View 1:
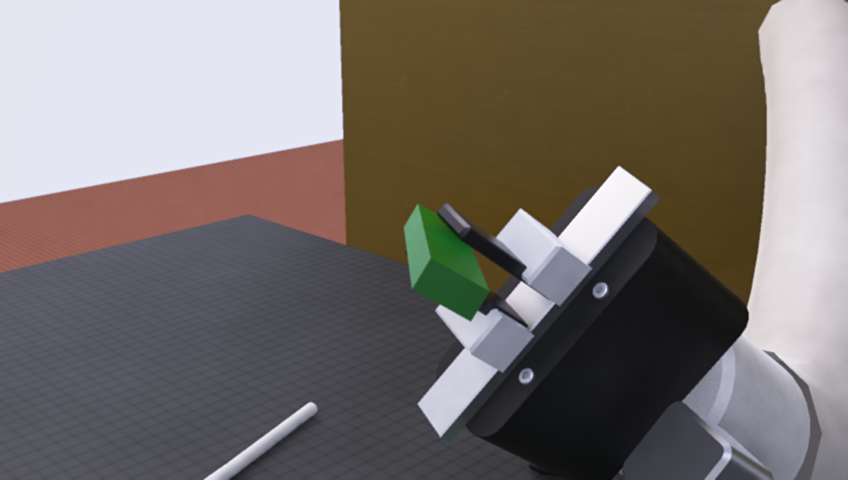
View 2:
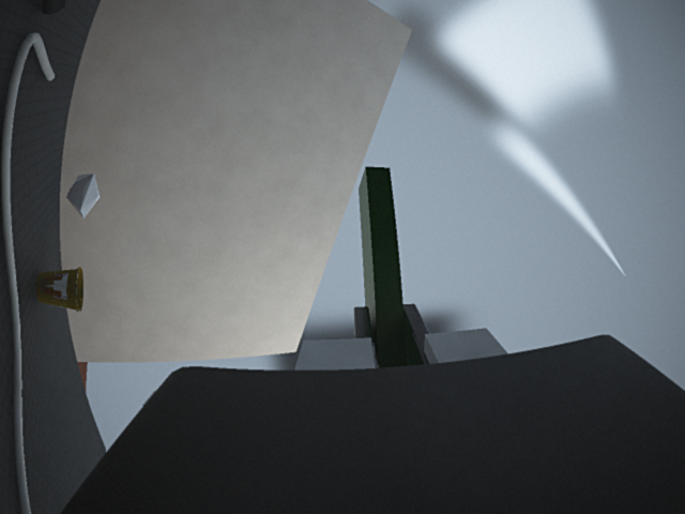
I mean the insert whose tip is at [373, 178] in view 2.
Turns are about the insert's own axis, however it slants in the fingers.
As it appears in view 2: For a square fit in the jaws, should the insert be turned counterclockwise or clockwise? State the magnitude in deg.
9° counterclockwise

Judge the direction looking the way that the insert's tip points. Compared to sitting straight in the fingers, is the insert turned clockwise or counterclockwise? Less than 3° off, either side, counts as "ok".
Clockwise

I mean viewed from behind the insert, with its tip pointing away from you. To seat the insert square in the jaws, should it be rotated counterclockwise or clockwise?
Counterclockwise

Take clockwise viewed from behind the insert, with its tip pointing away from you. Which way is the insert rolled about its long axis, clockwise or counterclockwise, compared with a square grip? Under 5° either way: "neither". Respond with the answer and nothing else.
Clockwise
